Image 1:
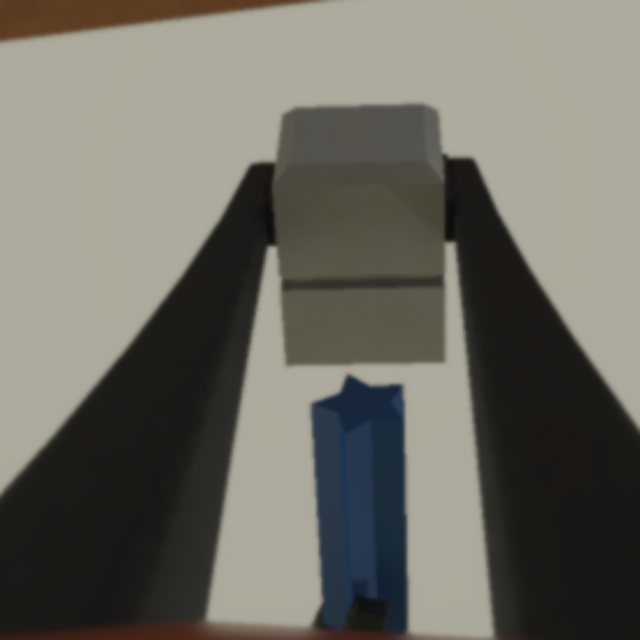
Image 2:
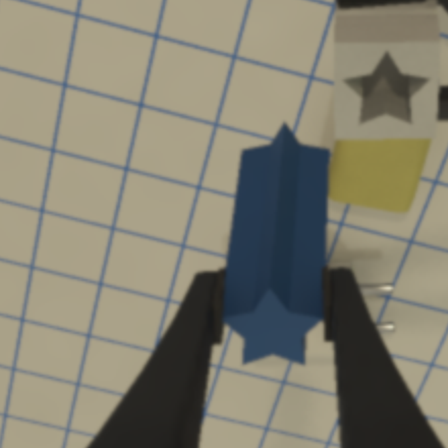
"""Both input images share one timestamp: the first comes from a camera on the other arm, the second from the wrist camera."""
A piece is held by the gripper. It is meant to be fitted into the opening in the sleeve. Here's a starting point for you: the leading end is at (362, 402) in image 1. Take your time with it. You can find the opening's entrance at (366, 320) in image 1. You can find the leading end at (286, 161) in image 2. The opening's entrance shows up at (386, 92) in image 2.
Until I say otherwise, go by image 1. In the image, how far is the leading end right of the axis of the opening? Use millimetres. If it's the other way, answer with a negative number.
-0.9

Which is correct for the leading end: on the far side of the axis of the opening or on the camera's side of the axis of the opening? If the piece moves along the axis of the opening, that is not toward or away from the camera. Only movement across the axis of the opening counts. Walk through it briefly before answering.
Image 1: leading end at (362, 402), opening at (366, 320)
Image 2: leading end at (286, 161), opening at (386, 92)
Let g be the gap along the axis, d the offset away from image 1's camera, and s the offset to the right in image 1
s ≈ -0.9 mm
In image 1 it looks 10.6 mm out along the axis: 0.83 g - 0.56 d = 10.6
In image 2 it looks -15.0 mm across the axis (right is positive): -1.0 d - 0.08 s = -15.0
Solving: g = 22.9 mm, d = 15.1 mm
Final answer: Far side

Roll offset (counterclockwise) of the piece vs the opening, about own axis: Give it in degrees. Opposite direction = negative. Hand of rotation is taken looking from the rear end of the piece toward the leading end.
0

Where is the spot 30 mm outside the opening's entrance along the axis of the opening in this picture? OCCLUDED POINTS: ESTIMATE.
(374, 521)

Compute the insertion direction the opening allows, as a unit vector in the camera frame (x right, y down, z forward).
[-0.04, -0.87, -0.49]

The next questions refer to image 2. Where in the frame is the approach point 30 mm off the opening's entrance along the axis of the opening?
(389, 194)

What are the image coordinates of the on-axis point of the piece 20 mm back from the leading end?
(279, 239)

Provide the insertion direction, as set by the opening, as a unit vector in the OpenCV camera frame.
[0.06, -0.64, 0.77]

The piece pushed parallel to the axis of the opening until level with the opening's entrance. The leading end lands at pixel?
(292, 85)

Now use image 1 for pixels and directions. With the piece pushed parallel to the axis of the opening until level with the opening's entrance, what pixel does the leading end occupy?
(355, 251)

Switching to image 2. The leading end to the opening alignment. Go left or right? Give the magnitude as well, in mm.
15.1 mm right

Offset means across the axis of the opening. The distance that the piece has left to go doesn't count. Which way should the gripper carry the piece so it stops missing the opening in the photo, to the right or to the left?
It should carry it to the right.
